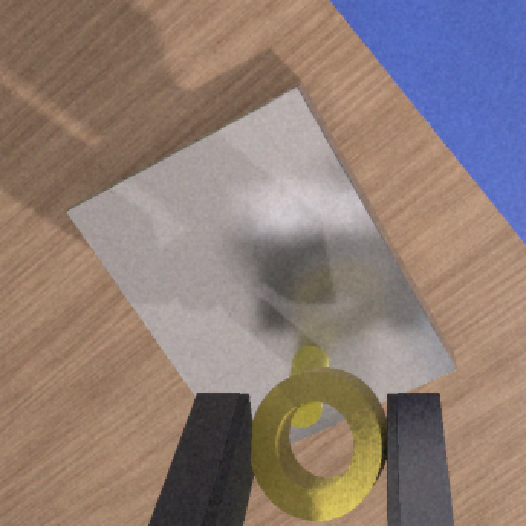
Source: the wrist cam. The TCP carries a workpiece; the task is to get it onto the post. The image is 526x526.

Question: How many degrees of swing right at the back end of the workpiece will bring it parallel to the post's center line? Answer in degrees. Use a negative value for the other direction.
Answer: +16
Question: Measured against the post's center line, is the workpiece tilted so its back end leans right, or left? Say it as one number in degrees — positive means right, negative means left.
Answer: -16
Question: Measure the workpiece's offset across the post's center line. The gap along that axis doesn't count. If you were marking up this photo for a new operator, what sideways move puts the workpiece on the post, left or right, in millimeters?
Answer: Left, 7 mm
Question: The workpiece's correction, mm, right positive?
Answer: -7 mm
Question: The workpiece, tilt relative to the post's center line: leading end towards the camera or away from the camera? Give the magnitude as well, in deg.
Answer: 25° away
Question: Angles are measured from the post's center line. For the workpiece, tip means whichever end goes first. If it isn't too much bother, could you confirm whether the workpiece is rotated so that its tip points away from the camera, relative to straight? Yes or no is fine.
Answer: Yes
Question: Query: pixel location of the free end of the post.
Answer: (301,409)
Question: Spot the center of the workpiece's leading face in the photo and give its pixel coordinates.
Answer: (325,435)
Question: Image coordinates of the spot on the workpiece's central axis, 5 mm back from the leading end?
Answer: (319,440)
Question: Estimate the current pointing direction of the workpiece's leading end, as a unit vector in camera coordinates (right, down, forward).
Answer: [0.20, 0.21, 0.96]
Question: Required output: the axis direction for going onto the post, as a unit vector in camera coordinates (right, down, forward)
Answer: [0.00, -0.25, 0.97]
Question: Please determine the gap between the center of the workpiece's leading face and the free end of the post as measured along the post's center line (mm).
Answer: 8
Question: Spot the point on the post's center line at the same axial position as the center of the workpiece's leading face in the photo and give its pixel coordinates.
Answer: (296,430)
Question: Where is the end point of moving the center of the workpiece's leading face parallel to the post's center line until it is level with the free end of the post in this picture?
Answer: (328,414)
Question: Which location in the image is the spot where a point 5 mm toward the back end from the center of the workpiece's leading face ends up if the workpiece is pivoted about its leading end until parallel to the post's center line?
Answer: (323,450)
